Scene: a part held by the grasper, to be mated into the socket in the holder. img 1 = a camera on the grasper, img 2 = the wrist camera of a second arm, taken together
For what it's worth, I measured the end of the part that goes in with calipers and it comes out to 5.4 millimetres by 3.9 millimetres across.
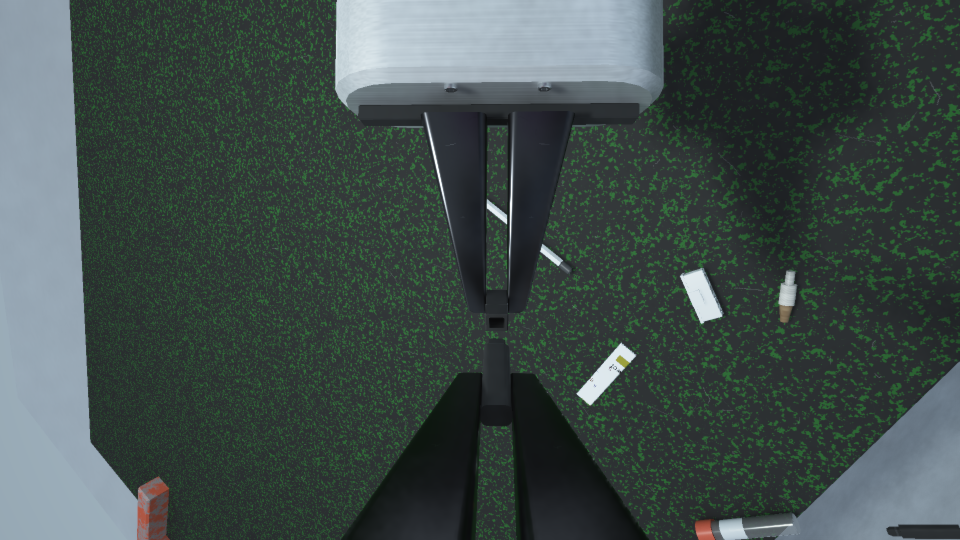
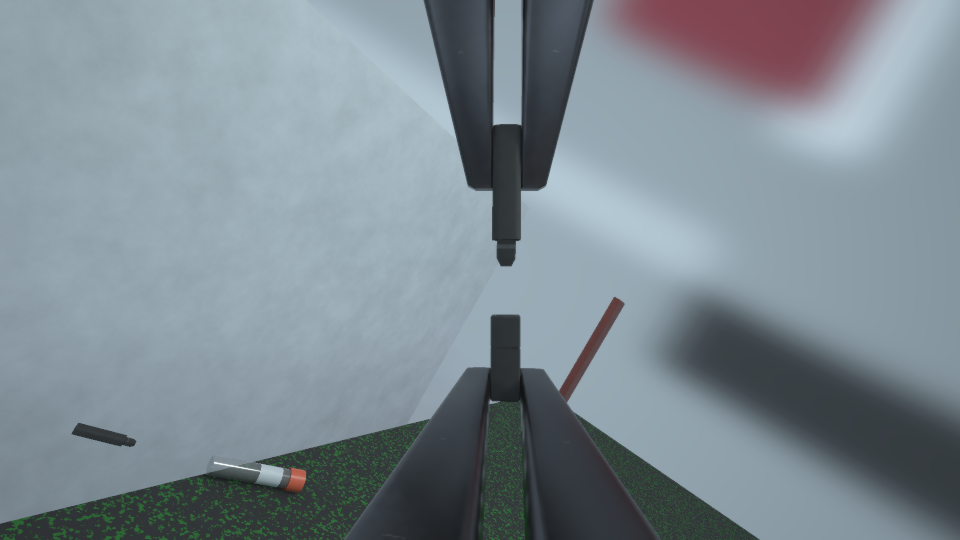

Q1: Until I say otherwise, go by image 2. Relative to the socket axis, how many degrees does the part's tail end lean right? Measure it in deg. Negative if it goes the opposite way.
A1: 0
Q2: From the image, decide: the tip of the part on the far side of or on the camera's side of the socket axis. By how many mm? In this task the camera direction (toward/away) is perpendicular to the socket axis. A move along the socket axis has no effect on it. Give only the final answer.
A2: 0 mm
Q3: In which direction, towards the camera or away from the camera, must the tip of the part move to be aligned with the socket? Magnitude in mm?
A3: 0 mm
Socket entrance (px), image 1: (496, 322)
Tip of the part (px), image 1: (496, 341)
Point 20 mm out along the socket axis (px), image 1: (496, 350)
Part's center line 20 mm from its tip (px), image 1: (496, 373)
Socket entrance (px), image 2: (505, 315)
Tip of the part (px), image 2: (506, 266)
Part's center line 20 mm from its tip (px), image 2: (506, 197)
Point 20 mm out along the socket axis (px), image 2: (506, 245)
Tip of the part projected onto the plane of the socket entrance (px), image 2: (505, 315)
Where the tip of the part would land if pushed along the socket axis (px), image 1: (496, 322)
